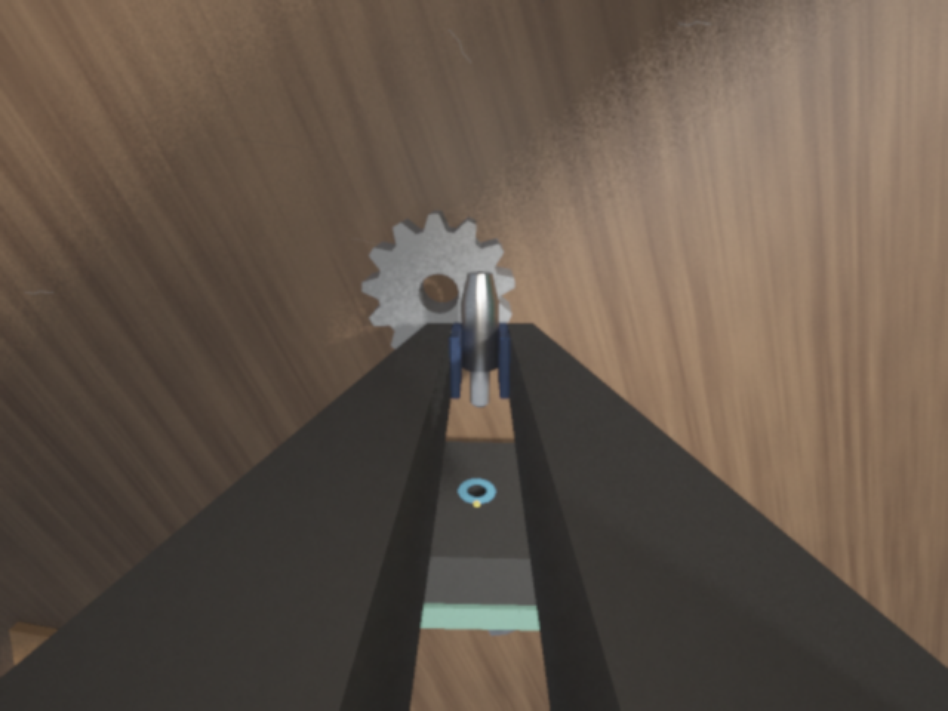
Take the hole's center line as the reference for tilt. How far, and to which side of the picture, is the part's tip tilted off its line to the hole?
1.6° to the right

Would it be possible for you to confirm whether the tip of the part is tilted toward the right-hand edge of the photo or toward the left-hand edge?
It is tilted toward the right-hand edge.

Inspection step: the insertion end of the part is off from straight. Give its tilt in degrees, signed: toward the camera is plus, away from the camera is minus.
4.0°

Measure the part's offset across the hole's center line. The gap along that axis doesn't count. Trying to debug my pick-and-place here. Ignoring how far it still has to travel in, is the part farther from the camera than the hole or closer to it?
Closer
